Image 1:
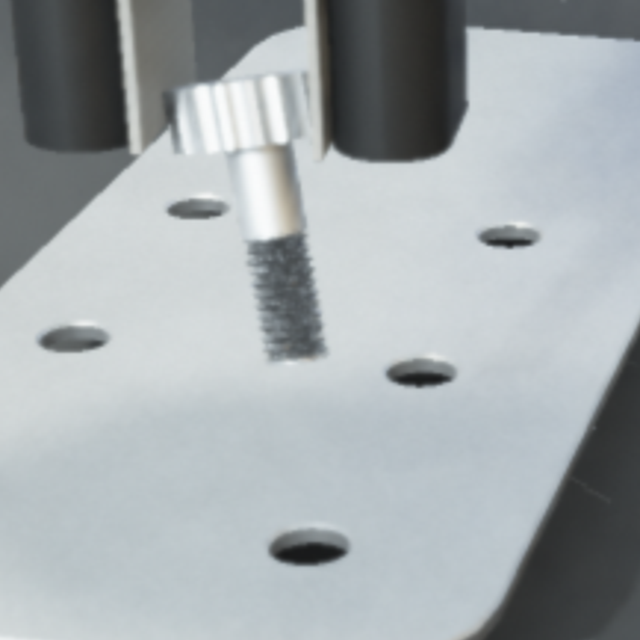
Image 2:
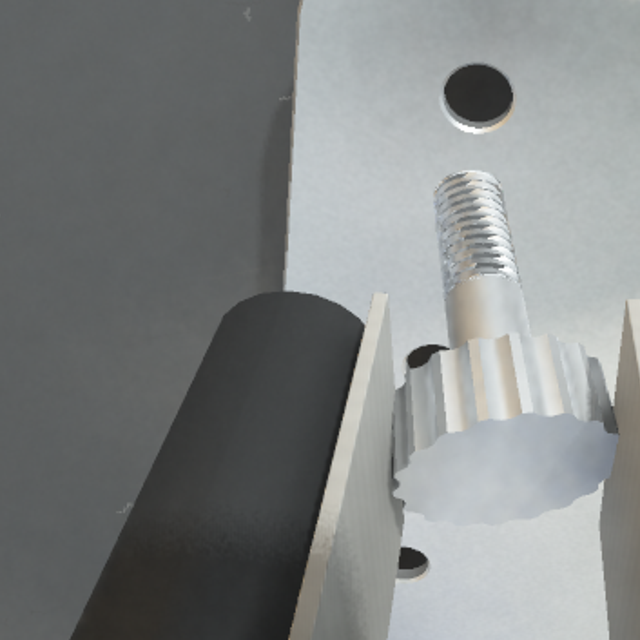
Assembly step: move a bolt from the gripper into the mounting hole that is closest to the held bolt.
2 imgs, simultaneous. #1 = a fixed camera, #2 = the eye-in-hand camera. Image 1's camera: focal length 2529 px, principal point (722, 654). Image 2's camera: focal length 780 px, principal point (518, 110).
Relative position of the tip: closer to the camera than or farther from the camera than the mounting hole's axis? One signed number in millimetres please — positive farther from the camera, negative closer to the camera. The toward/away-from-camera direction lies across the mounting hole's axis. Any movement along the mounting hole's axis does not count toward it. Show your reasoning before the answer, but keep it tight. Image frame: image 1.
Image 1: tip at (298, 359), mounting hole at (309, 543)
Image 2: tip at (467, 192), mounting hole at (477, 98)
Let g be the gap along the axis, d the offset away from image 1's camera, and s the offset to the right in image 1
s ≈ 0.1 mm
In image 1 it looks 16.0 mm out along the axis: 0.88 g + 0.48 d = 16.0
In image 2 it looks 8.0 mm out along the axis: 0.41 g + 0.87 d + 0.28 s = 8.0
Solving: g = 17.7 mm, d = 0.8 mm
Answer: 0.8
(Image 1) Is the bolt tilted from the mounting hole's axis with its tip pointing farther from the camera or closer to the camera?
Closer
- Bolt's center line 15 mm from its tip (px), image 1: (266, 186)
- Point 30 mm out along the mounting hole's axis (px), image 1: (288, 231)
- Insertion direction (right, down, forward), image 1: [-0.02, 0.85, 0.52]
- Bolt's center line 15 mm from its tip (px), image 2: (490, 345)
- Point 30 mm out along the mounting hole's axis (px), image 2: (456, 273)
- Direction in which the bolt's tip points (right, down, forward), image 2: [-0.16, -0.64, 0.75]
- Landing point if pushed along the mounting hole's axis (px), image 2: (478, 104)
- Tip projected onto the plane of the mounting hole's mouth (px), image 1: (310, 540)
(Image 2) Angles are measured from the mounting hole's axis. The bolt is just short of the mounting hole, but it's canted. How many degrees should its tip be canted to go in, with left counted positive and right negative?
-11°
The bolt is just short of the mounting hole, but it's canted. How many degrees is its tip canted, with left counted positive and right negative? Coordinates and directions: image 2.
+11°
